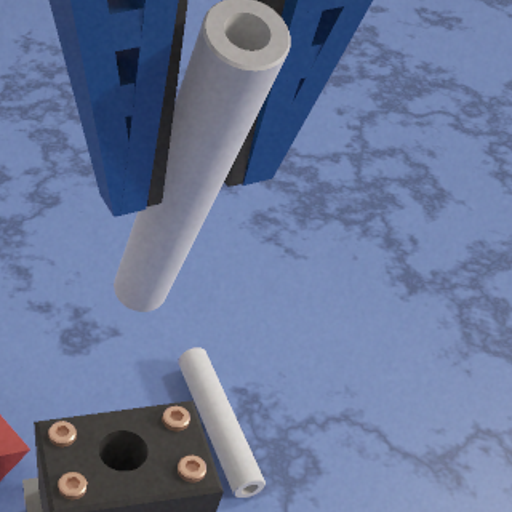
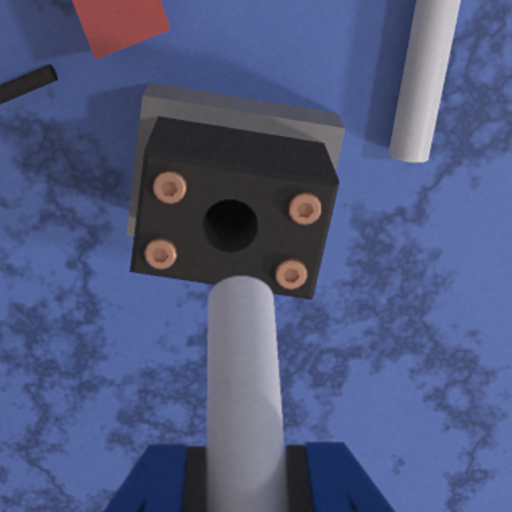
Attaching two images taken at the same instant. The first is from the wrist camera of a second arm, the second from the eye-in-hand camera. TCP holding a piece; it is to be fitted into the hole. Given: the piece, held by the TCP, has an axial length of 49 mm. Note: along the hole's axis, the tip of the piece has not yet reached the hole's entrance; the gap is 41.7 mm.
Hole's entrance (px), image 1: (123, 450)
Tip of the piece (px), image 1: (140, 287)
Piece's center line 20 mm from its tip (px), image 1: (172, 212)
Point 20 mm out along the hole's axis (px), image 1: (130, 390)
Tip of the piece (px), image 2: (240, 300)
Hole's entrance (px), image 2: (230, 226)
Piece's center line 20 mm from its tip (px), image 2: (244, 413)
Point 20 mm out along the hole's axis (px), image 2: (229, 267)
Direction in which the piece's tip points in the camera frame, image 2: [0.00, -0.69, 0.73]
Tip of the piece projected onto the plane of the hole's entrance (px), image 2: (239, 206)
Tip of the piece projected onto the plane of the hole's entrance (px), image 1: (124, 434)
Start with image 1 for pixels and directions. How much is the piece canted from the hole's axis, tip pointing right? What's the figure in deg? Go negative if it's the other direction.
-9.0
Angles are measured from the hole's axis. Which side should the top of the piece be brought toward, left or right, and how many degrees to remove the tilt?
Left, 9.0°
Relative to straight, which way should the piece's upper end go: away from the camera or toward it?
Its upper end should go away from the camera.
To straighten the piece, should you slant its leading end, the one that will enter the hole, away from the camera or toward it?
toward
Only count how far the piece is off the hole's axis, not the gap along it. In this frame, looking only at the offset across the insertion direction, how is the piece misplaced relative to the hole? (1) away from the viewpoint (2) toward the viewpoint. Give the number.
1
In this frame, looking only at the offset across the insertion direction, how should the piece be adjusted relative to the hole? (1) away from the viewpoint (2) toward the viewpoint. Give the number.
2
